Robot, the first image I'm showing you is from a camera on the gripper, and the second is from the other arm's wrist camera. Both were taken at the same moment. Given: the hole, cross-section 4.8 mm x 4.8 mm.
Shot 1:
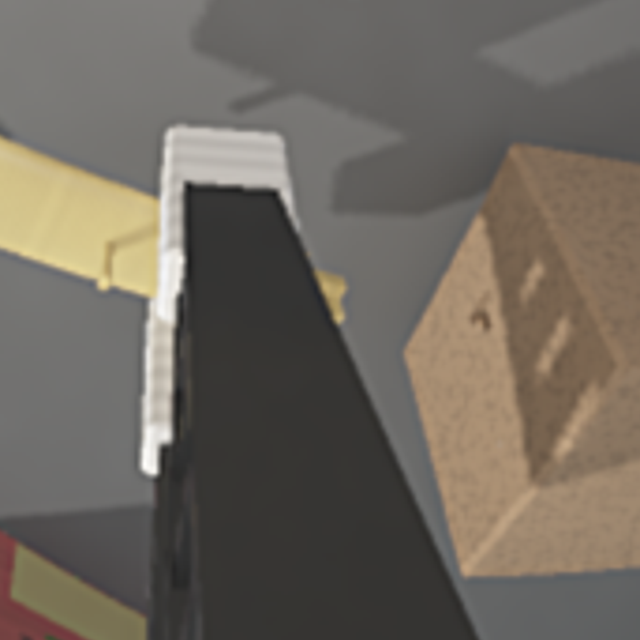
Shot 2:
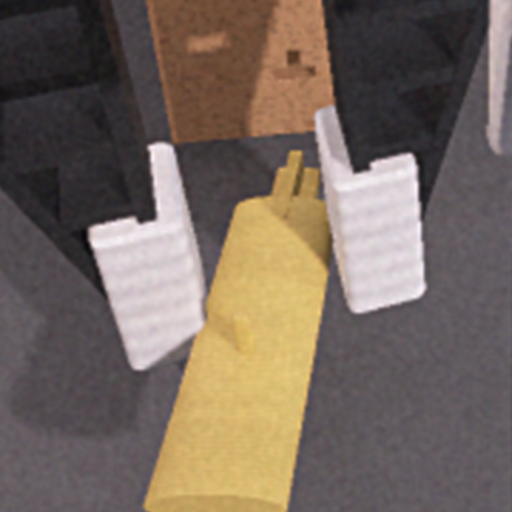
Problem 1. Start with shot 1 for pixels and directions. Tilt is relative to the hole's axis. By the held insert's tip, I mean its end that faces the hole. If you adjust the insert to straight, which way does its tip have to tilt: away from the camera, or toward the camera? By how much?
Toward the camera, 8 degrees
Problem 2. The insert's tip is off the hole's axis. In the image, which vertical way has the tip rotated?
Down
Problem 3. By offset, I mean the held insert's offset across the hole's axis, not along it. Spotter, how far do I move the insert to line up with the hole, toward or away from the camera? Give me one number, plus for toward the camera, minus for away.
-1 mm
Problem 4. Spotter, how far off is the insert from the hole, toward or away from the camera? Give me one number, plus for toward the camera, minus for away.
+1 mm
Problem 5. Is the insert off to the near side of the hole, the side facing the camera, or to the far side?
near
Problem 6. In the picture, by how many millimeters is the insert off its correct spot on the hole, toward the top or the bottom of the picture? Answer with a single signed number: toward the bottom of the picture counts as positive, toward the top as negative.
+1 mm
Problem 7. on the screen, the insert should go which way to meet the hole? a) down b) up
b
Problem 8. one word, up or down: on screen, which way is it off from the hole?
down
